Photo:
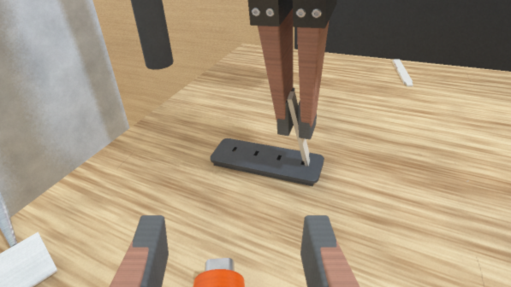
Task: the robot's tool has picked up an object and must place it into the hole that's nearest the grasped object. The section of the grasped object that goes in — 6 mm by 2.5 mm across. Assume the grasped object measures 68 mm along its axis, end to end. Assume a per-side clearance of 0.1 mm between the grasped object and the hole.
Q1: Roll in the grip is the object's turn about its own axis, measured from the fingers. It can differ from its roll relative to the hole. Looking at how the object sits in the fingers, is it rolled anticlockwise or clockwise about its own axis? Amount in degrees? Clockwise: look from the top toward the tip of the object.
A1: Hard to tell from this view: probably between 34.0° clockwise and 13.0° anticlockwise. A closer look or another angle would help.

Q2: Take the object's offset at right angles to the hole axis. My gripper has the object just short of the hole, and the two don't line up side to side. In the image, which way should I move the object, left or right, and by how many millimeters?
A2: Left, 3.4 mm

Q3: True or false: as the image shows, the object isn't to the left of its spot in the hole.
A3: True

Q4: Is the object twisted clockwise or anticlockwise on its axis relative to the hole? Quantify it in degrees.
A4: Unclear from this view: somewhere between 33.0° clockwise and 14.0° anticlockwise. A closer look or another angle would help.

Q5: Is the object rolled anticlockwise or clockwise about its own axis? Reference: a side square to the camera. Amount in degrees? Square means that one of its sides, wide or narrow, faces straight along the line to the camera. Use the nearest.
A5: Hard to tell from this view: probably between 56.0° clockwise and 9.0° clockwise. A closer look or another angle would help.

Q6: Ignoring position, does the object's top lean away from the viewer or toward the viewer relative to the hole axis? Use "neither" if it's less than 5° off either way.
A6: toward

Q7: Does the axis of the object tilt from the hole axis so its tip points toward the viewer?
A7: no

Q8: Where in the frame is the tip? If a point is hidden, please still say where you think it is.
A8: [307, 163]

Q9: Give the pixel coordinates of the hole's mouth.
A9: [303, 162]

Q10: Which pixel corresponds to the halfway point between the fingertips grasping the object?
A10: [297, 128]

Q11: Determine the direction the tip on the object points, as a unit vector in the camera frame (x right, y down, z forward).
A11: [0.28, 0.76, 0.58]

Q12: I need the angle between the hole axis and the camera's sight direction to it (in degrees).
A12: 50.1°

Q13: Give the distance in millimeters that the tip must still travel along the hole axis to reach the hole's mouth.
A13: 0.9 mm

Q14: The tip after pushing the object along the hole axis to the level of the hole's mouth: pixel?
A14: [307, 164]

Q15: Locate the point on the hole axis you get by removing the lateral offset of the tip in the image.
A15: [303, 161]

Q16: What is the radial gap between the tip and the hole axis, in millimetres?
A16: 4.0 mm
